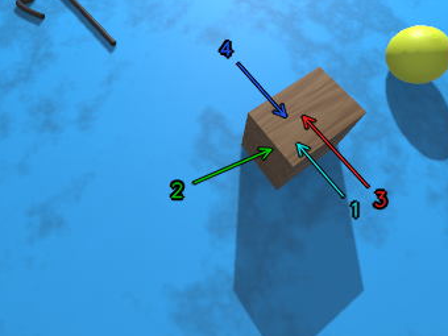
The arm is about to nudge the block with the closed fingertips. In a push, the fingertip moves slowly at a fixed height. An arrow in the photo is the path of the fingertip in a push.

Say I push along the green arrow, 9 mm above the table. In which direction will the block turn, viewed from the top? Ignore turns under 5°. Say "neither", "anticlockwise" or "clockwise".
neither
